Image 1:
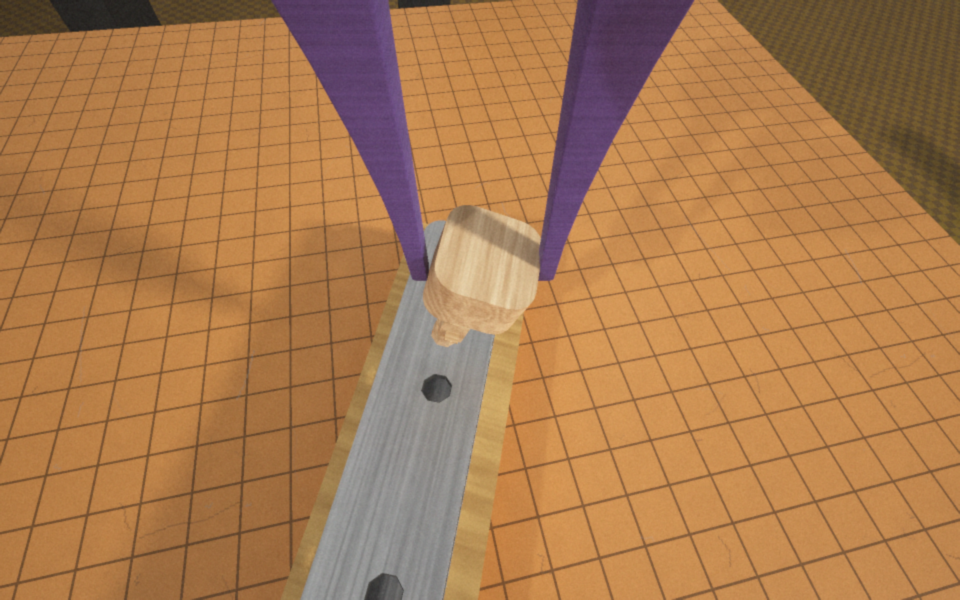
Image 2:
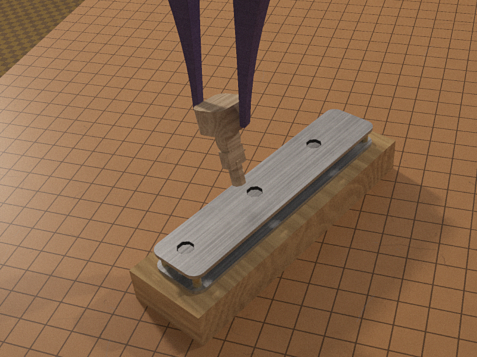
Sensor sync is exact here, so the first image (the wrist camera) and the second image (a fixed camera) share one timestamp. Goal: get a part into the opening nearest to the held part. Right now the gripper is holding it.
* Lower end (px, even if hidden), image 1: [444, 334]
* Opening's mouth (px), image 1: [436, 388]
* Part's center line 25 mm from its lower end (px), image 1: [463, 301]
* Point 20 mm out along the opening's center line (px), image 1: [433, 361]
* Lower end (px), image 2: [239, 183]
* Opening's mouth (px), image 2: [254, 191]
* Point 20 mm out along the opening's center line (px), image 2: [252, 165]
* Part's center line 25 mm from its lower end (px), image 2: [229, 144]
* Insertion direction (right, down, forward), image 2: [0.07, 0.77, 0.64]
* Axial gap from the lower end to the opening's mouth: 1.46 cm
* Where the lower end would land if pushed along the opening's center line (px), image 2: [240, 202]
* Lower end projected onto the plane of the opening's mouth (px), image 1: [445, 355]
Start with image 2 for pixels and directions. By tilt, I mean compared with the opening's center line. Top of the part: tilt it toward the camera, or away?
Toward
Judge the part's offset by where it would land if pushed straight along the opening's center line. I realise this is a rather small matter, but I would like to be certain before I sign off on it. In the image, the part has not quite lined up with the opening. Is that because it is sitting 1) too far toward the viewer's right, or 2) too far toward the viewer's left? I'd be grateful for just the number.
2
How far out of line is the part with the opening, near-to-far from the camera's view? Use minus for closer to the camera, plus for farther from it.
-8.5 mm
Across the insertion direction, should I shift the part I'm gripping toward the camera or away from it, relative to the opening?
I should shift it away from the camera.
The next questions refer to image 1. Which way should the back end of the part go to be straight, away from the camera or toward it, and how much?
Away from the camera, 9 degrees.
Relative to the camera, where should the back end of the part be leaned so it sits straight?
Away from the camera
